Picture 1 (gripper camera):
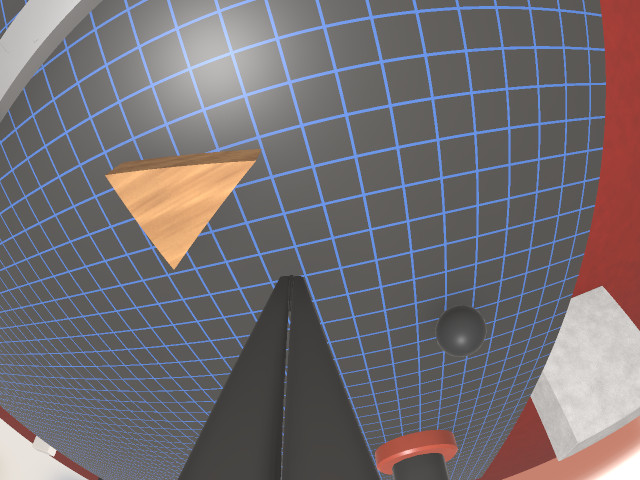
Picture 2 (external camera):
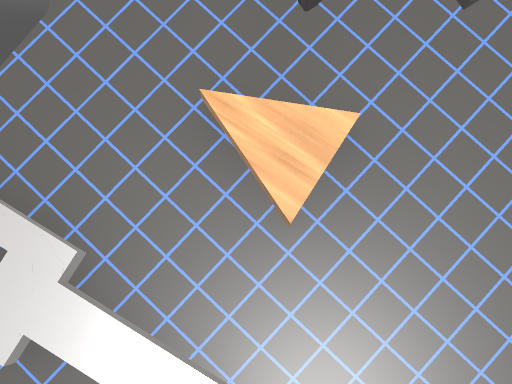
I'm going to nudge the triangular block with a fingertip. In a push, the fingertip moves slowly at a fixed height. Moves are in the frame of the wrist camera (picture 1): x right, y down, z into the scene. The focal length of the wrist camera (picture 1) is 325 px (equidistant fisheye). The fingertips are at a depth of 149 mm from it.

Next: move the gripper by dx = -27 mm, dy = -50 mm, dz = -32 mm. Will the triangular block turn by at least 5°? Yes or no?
Yes

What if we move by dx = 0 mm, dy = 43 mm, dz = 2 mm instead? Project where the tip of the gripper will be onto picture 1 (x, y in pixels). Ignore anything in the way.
(293, 364)

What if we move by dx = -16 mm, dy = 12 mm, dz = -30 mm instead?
(243, 320)

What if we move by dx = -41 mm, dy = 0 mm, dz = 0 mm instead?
(208, 278)
